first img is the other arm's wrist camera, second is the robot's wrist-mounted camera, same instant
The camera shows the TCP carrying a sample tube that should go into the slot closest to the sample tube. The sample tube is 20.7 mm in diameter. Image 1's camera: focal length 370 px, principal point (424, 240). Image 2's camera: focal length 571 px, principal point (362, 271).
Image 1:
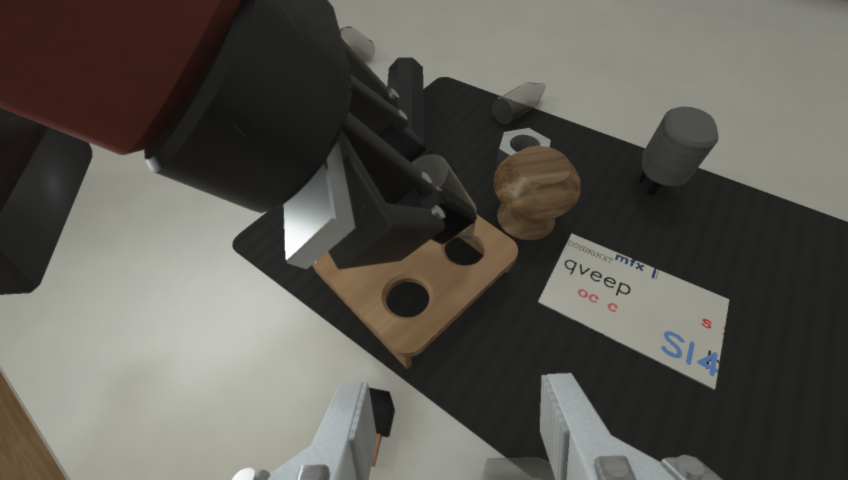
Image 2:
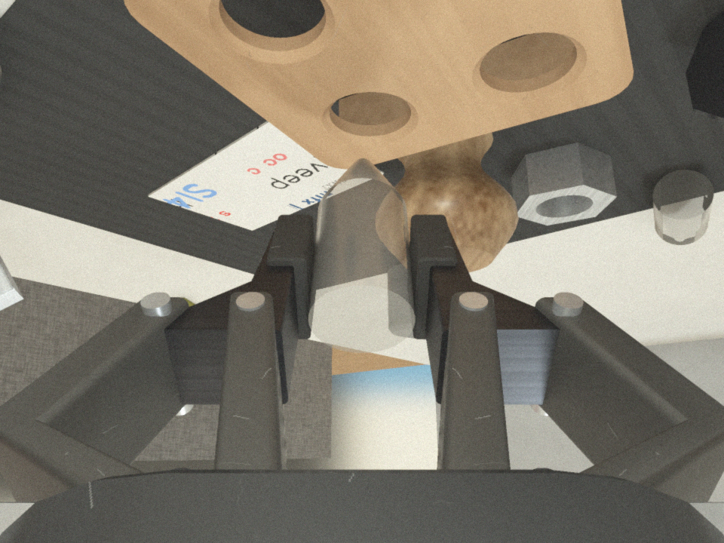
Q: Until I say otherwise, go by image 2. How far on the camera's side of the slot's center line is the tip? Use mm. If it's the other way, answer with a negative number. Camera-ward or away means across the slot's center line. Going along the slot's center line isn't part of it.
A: -1

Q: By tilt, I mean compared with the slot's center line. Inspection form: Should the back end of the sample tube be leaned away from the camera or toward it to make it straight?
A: The back end should be leaned 26° away from the camera.

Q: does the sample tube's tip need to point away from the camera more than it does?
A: no
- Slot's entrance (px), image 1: (464, 246)
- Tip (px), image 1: (469, 234)
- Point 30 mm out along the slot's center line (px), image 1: (469, 208)
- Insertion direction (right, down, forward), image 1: [0.02, 0.60, 0.80]
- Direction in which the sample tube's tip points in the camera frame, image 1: [0.45, 0.43, 0.78]
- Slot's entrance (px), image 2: (370, 120)
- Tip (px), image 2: (362, 166)
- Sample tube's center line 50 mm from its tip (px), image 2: (361, 319)
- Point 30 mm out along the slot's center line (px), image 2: (371, 227)
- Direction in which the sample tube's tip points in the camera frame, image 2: [0.01, -0.72, 0.70]
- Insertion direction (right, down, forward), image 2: [-0.01, -0.95, 0.30]
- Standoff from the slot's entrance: 13 mm
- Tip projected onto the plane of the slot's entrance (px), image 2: (362, 122)
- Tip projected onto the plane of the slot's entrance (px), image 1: (467, 249)

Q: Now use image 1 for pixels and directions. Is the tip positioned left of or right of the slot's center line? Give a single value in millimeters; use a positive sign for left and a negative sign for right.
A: -1

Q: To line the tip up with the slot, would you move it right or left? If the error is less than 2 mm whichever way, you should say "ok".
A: ok
